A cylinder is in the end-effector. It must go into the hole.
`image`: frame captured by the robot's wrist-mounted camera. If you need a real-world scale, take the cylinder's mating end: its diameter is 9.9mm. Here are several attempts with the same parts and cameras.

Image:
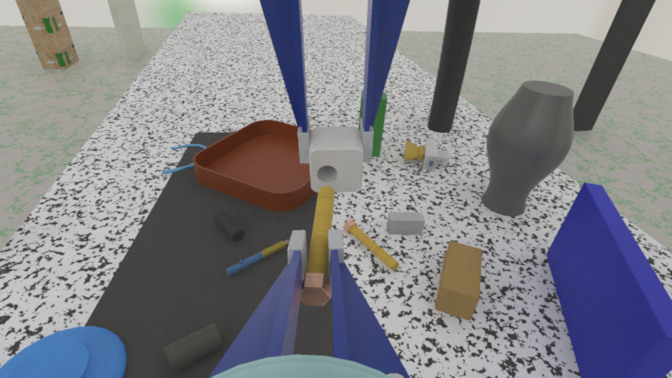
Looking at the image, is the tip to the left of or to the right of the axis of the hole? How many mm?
left, 0.5 mm
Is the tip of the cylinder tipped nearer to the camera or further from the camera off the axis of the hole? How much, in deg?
0 degrees
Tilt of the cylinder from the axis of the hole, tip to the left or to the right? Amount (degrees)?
right, 5 degrees

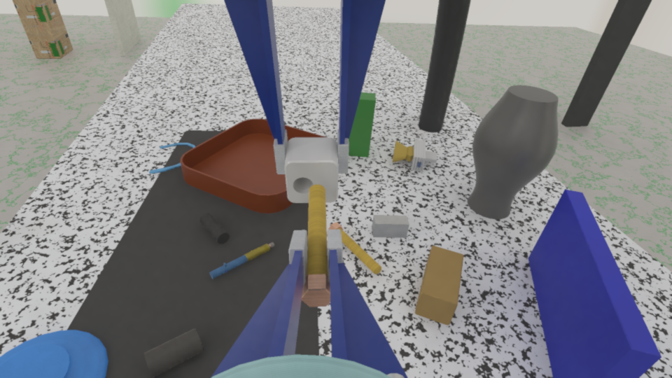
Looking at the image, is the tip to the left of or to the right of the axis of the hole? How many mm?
right, 8.7 mm
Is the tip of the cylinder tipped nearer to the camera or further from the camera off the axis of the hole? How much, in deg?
0 degrees
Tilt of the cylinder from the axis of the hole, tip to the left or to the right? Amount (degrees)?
left, 1 degree

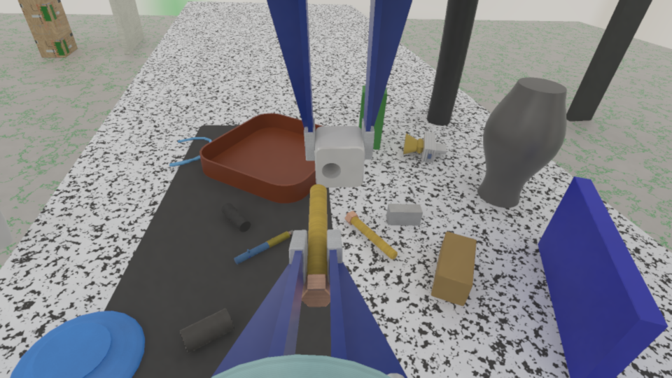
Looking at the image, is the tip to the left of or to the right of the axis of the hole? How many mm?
left, 8.3 mm
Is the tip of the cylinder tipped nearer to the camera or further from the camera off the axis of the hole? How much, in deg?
0 degrees
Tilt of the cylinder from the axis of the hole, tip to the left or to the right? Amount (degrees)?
0 degrees

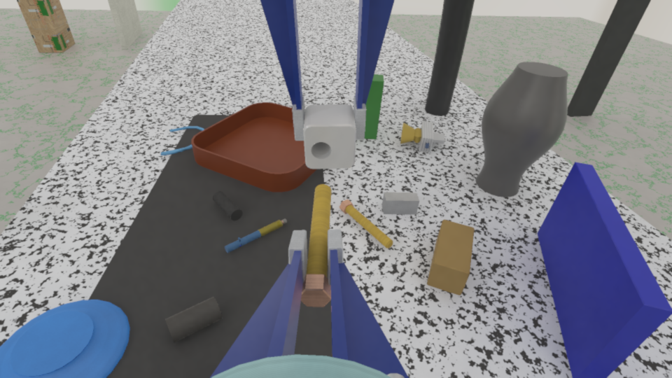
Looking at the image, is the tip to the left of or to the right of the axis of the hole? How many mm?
right, 1.3 mm
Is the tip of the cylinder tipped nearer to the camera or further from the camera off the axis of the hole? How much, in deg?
0 degrees
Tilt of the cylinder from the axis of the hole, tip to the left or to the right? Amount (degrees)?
right, 3 degrees

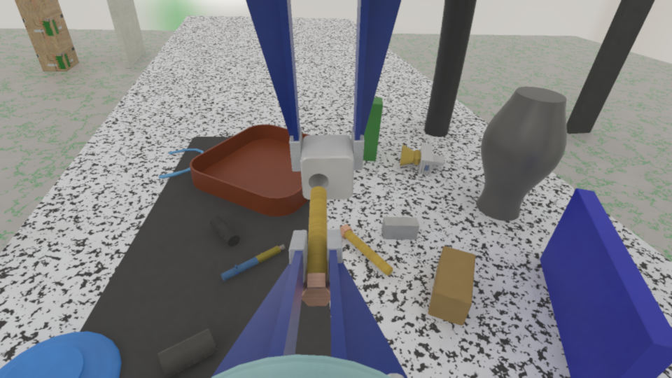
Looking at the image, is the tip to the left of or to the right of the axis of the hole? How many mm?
0.0 mm
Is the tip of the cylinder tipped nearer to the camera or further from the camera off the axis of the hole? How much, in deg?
0 degrees
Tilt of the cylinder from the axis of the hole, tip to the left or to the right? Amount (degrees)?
0 degrees

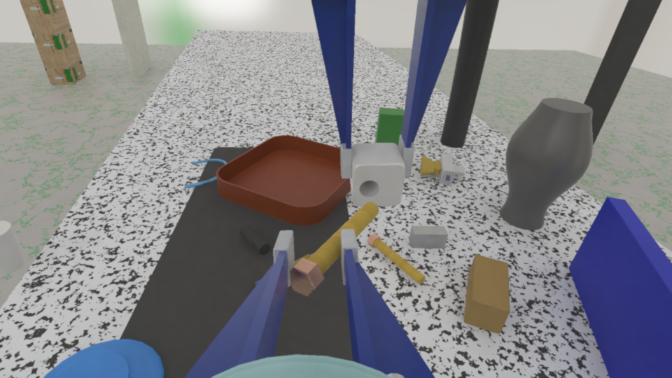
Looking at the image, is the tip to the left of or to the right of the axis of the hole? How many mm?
left, 0.4 mm
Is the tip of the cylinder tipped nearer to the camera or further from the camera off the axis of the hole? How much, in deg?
further, 15 degrees
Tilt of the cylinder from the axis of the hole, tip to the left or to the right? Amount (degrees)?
right, 29 degrees

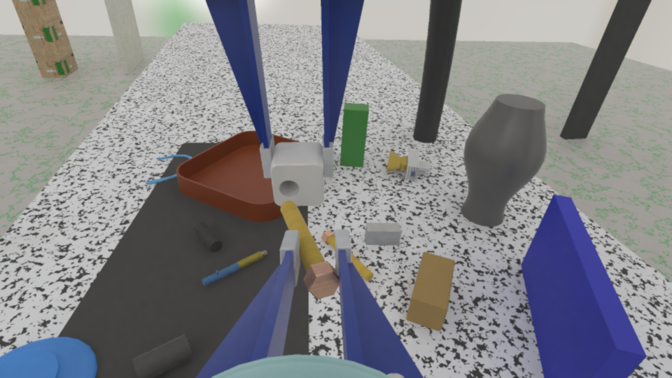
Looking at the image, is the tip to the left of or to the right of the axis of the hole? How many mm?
right, 0.8 mm
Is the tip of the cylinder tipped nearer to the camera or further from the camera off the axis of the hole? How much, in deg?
further, 14 degrees
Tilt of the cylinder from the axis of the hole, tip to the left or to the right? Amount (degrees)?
left, 15 degrees
